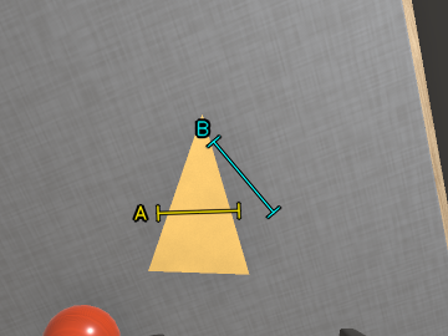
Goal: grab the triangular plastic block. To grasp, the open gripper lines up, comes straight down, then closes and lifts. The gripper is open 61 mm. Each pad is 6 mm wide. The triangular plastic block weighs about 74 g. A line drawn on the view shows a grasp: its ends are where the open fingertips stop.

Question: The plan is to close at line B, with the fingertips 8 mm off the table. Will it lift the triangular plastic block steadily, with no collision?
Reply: No
